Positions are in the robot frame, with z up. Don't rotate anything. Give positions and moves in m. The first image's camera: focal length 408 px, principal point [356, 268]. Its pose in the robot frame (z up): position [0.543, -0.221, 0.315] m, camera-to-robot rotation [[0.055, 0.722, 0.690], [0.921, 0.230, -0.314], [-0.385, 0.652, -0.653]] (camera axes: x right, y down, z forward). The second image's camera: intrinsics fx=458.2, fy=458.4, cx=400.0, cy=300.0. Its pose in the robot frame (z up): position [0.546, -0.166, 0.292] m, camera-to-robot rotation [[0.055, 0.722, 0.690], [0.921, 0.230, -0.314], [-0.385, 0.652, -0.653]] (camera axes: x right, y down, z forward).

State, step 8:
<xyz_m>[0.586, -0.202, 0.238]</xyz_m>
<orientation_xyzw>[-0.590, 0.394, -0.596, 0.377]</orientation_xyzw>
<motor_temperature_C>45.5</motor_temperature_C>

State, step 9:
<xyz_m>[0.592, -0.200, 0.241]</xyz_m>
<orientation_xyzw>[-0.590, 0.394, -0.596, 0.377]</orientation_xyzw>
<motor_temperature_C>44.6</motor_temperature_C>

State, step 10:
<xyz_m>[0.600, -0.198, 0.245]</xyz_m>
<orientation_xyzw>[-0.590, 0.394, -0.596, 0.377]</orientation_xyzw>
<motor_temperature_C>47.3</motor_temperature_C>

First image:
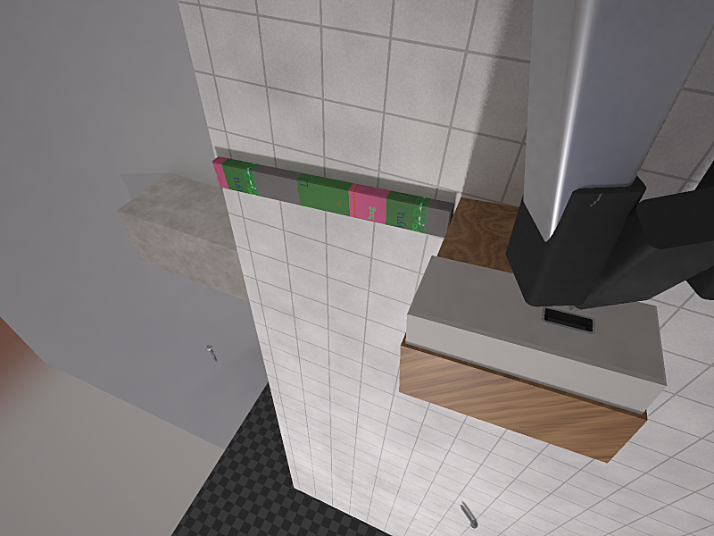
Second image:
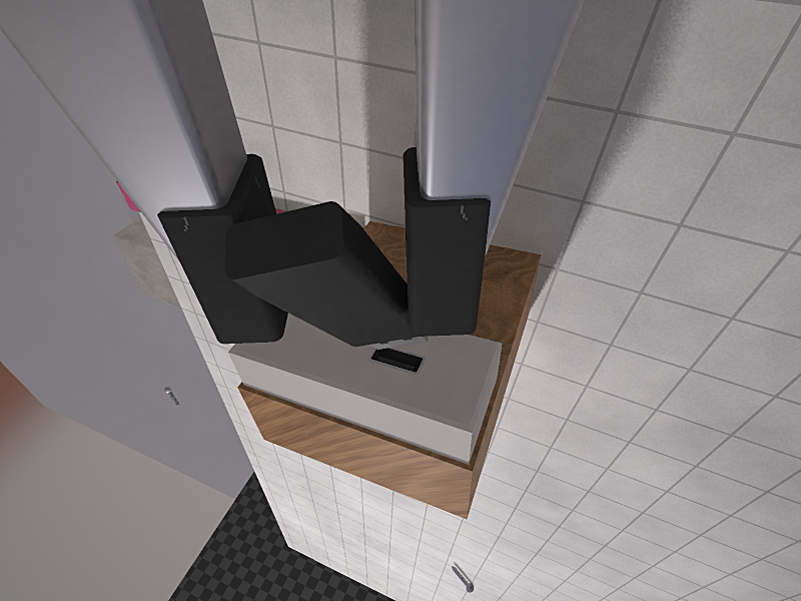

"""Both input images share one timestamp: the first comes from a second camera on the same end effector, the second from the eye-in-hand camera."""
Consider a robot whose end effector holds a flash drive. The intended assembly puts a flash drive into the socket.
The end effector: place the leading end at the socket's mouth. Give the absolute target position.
[0.612, -0.201, 0.243]

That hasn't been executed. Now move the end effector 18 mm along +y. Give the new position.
[0.600, -0.180, 0.245]

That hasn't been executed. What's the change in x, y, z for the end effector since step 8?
[0.014, 0.004, 0.007]

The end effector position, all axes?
[0.600, -0.198, 0.245]
